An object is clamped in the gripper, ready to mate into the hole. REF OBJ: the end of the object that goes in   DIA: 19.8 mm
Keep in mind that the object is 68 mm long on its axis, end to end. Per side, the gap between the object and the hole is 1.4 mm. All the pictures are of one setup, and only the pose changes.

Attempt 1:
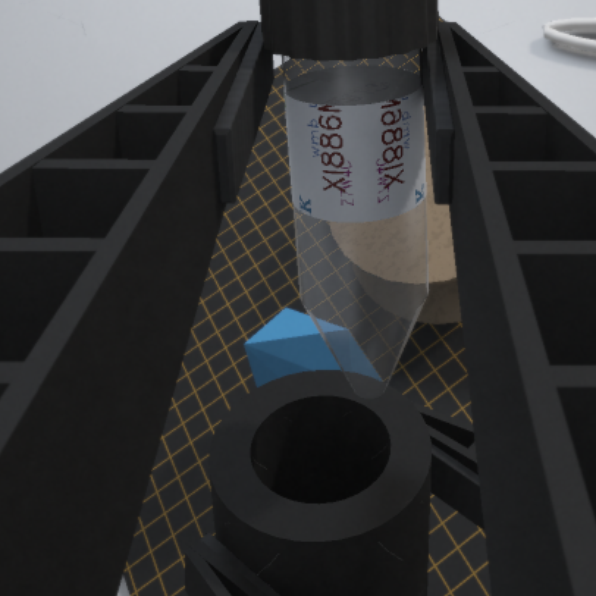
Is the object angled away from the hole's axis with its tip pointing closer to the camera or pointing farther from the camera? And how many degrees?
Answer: Closer, 6°

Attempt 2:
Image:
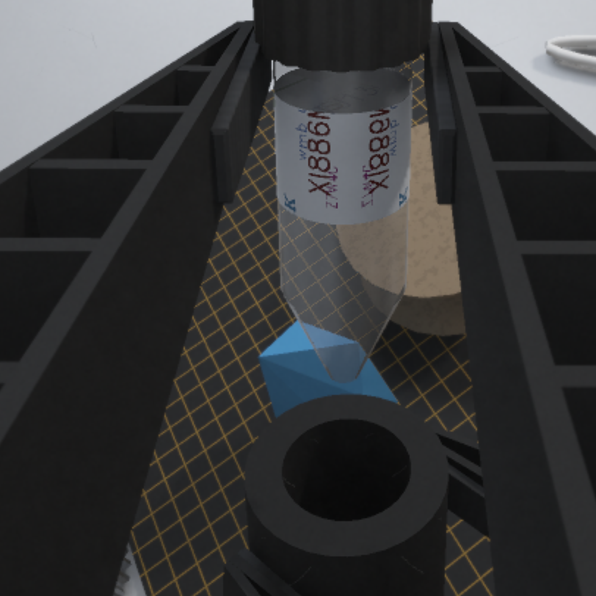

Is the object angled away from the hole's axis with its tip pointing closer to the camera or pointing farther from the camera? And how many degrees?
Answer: Closer, 1°

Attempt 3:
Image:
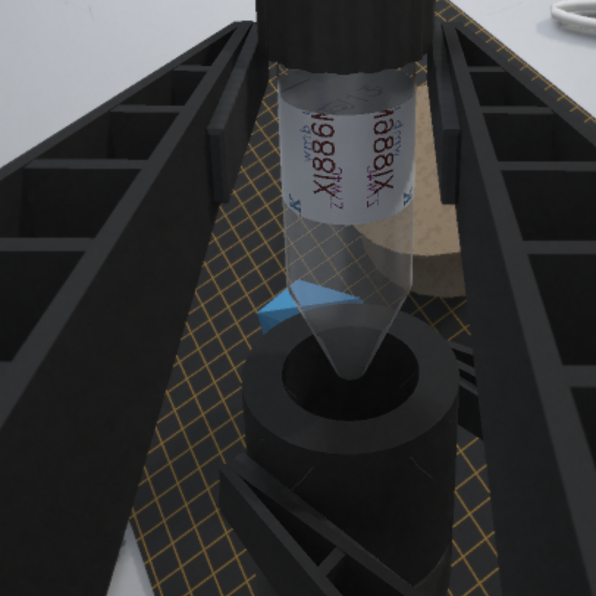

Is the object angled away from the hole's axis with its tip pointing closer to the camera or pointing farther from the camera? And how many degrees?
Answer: 0°
